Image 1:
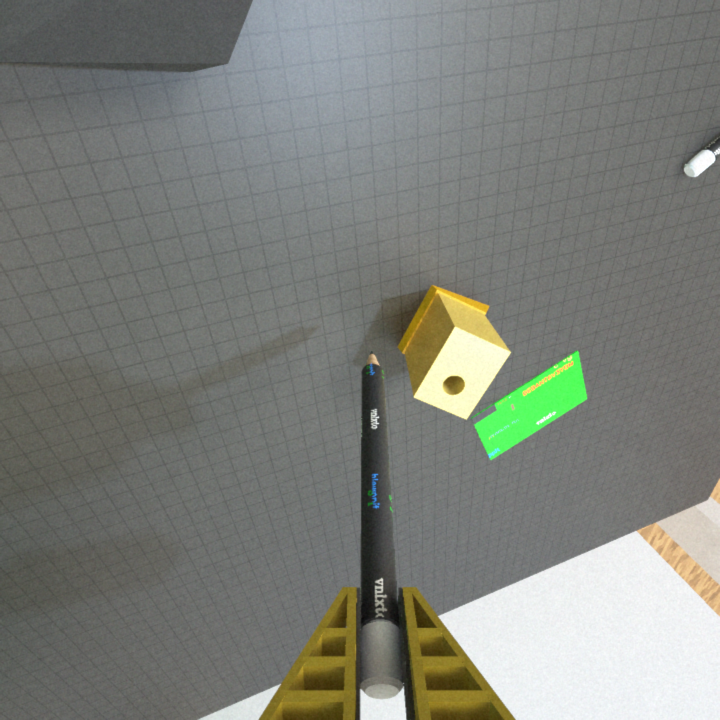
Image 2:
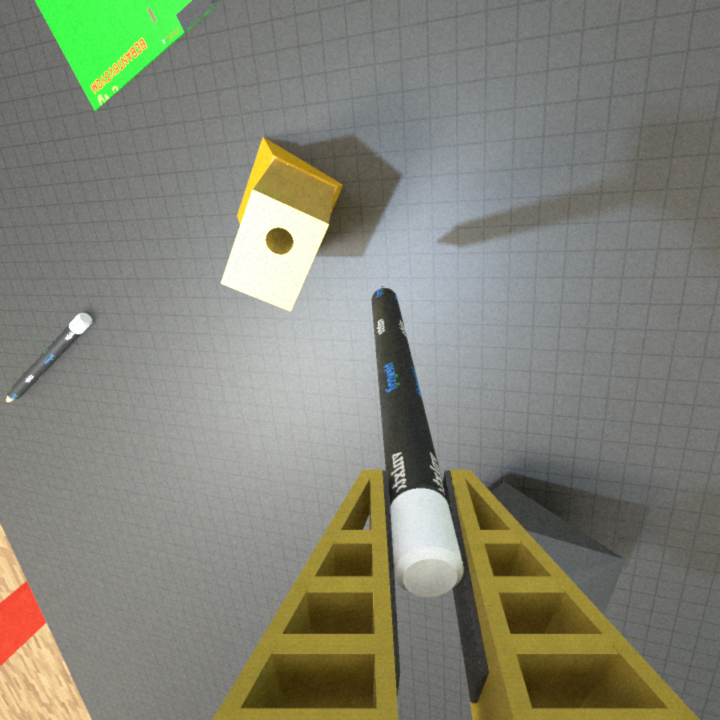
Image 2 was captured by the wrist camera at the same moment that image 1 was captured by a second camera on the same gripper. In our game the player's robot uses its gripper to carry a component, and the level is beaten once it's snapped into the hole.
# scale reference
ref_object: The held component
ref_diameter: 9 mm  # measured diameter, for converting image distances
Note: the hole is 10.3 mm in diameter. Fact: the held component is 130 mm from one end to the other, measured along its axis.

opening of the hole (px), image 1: (453, 385)
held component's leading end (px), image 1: (371, 351)
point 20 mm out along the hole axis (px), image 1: (462, 408)
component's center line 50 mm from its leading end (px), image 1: (374, 429)
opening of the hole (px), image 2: (279, 241)
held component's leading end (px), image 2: (382, 287)
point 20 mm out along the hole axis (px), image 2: (271, 263)
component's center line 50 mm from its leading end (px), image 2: (390, 338)
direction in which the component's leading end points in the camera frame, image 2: [0.00, -0.43, 0.90]
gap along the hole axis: 2 mm
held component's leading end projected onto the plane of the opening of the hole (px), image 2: (382, 285)
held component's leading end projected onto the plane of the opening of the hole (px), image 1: (371, 350)

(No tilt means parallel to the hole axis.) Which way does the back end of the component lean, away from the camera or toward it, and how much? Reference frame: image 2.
Toward the camera, 9 degrees.

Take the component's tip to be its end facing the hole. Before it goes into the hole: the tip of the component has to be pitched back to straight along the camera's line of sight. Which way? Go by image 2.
Toward the lens

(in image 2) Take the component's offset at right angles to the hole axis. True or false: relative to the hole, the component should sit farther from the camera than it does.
False

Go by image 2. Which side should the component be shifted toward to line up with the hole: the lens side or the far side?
the lens side

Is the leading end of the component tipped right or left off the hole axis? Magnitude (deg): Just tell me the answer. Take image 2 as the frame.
right, 1°

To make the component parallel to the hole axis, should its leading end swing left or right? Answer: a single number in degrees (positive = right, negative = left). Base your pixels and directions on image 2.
-1

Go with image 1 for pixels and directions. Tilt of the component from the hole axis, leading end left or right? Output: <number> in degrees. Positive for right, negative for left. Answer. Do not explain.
2

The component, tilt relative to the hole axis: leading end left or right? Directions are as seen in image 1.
right

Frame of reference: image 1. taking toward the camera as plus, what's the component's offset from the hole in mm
+26 mm

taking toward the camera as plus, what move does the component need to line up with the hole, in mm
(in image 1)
-26 mm
